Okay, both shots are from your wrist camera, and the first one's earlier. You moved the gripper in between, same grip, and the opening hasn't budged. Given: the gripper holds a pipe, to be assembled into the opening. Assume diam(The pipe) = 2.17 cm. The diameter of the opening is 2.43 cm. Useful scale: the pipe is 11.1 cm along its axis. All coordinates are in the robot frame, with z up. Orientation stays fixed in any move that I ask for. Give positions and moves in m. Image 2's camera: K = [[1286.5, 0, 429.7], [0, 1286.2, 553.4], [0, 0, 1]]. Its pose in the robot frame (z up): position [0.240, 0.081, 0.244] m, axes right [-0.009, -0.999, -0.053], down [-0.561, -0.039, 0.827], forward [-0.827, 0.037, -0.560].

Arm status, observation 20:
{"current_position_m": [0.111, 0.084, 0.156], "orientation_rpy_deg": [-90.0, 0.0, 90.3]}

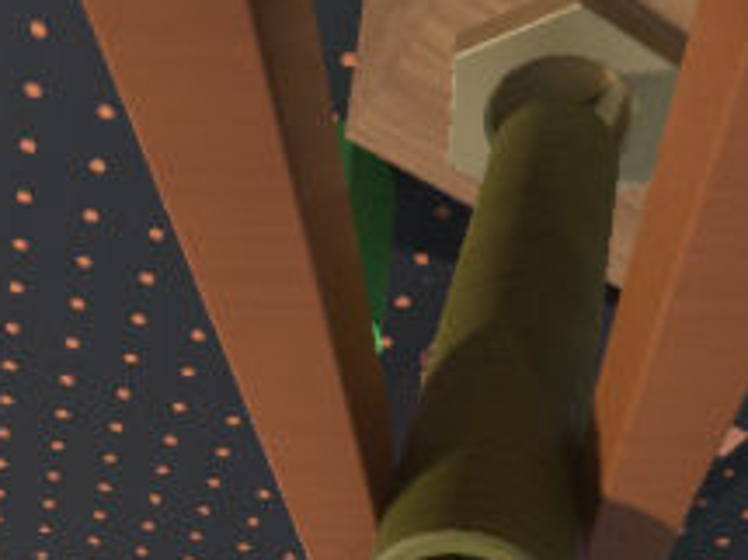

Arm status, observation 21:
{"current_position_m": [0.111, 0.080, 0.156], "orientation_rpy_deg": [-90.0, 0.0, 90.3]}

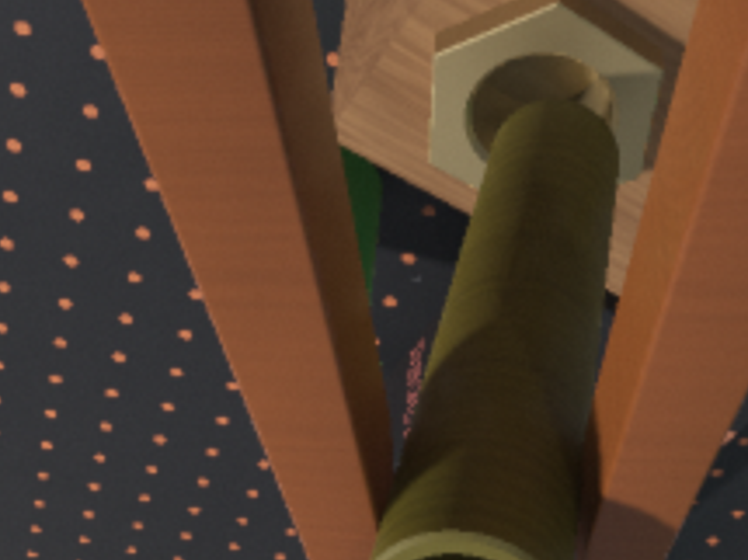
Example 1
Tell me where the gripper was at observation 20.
[0.111, 0.084, 0.156]

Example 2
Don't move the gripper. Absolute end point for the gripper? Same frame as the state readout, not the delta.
[0.111, 0.080, 0.156]

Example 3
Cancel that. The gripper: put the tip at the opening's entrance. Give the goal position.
[0.111, 0.082, 0.145]
